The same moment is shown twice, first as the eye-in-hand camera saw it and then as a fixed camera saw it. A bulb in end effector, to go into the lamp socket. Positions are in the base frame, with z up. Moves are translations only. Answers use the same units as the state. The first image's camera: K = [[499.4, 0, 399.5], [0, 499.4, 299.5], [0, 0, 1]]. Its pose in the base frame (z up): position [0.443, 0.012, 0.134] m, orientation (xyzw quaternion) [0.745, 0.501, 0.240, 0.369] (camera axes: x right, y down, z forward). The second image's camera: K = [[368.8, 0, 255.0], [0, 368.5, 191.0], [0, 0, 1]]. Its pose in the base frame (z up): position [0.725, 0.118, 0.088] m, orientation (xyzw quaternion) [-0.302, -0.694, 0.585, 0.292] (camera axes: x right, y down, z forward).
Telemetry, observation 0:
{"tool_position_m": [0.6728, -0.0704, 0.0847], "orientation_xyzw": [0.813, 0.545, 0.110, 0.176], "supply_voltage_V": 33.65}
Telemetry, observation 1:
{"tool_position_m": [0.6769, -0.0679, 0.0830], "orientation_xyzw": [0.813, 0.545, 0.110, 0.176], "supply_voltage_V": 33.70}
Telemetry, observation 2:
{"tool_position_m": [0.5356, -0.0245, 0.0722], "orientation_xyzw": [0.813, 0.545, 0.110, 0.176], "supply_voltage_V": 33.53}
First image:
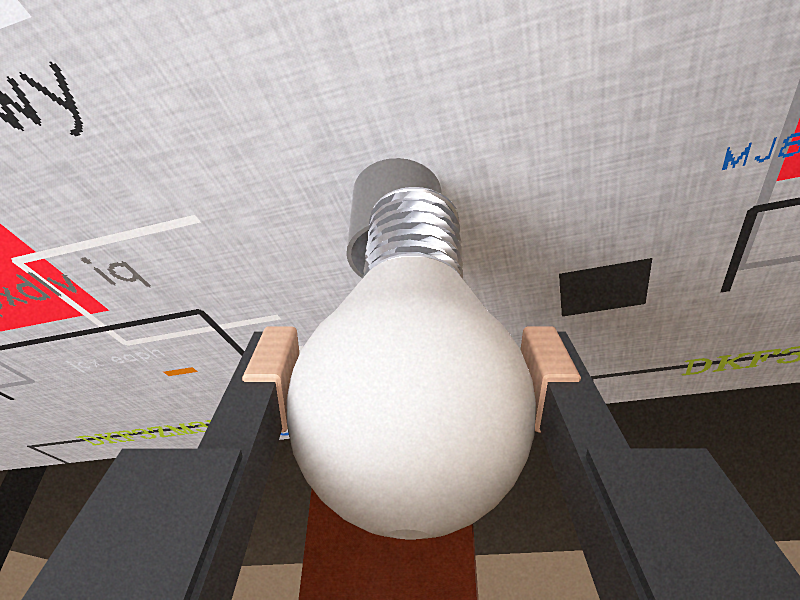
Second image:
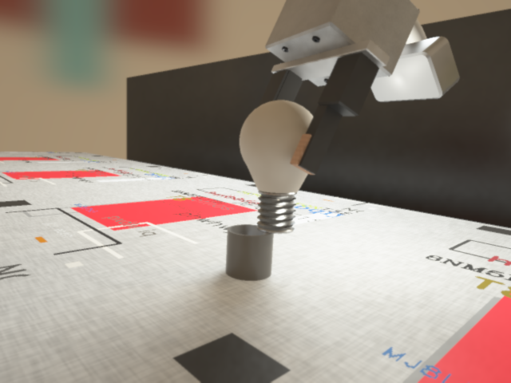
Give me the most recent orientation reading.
[0.813, 0.545, 0.110, 0.176]
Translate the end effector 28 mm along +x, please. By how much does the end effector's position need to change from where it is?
[0.0280, 0.0000, 0.0000]
